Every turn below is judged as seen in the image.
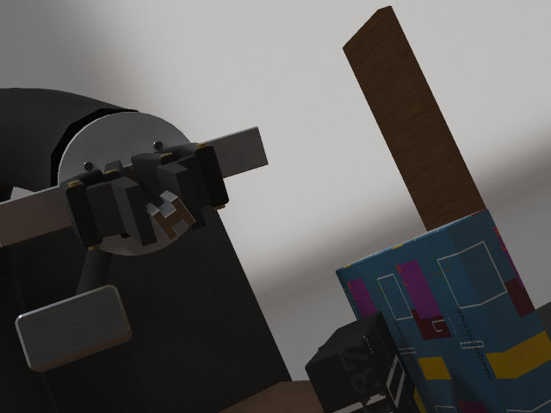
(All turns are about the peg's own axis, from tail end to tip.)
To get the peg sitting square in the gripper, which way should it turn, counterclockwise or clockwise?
Clockwise
